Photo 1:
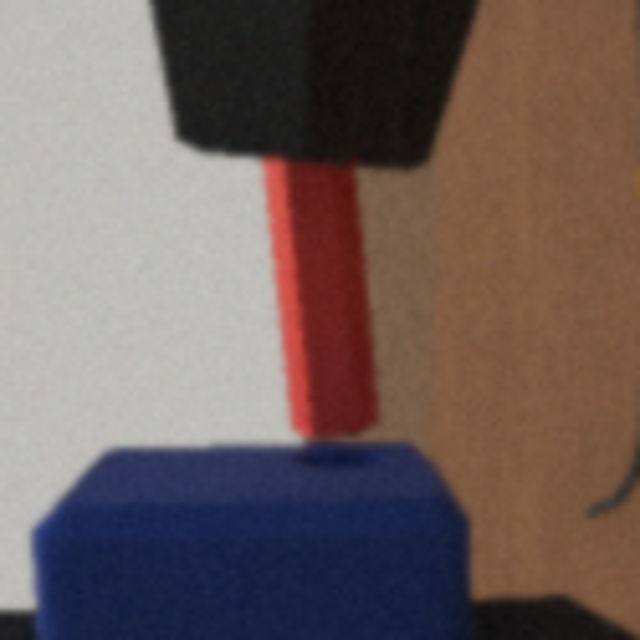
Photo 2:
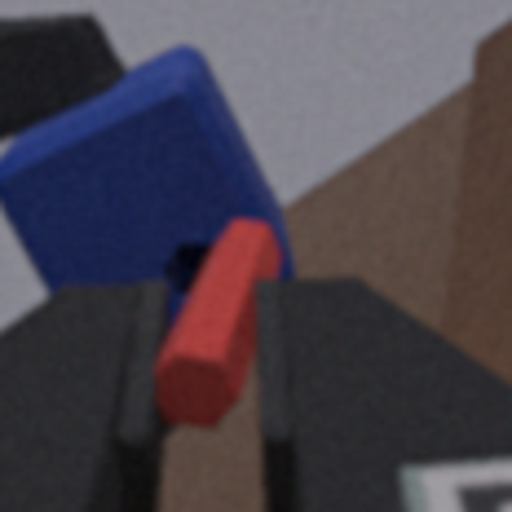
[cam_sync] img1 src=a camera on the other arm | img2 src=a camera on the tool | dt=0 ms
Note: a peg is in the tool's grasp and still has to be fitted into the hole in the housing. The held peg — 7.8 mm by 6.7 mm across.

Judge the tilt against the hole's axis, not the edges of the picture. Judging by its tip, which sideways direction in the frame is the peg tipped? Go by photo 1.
Right
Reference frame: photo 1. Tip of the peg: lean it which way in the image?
Left
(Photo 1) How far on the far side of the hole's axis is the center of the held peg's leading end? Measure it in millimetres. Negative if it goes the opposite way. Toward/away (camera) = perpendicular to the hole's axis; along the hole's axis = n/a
7
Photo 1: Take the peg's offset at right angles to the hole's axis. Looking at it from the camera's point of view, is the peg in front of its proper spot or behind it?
behind
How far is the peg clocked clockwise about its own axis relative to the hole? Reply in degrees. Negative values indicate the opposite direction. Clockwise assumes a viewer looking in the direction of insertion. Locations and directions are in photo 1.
3
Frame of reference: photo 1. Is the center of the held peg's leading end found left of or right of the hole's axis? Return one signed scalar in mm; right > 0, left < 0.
0
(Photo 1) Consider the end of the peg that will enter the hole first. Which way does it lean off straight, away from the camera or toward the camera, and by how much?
Away from the camera, 7°
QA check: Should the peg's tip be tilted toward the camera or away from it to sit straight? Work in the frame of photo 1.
The tip should be tilted 7° toward the camera.
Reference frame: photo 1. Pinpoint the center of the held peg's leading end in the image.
(336, 428)
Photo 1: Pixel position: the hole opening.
(341, 458)
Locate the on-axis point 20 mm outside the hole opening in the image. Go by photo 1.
(335, 213)
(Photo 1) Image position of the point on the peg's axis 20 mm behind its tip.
(312, 199)
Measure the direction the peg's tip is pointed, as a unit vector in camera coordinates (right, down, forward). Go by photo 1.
[0.11, 0.97, 0.23]
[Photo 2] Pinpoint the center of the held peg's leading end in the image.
(248, 249)
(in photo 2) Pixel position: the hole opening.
(196, 271)
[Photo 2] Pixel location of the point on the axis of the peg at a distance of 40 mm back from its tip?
(196, 385)
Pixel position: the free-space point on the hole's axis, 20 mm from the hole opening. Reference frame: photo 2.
(192, 334)
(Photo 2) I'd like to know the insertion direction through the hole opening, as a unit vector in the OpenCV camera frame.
[-0.01, -0.16, 0.99]
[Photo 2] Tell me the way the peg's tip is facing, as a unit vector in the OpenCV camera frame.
[0.12, -0.14, 0.98]
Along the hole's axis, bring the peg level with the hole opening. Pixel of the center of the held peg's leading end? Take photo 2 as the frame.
(248, 245)
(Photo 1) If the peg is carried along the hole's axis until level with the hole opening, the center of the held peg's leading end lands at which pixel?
(336, 445)
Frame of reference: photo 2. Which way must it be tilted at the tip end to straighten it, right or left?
left
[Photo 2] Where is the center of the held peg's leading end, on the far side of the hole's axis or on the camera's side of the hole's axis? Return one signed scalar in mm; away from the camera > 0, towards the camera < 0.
-3
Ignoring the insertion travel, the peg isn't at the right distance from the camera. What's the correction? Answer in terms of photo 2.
Move it farther from the camera.
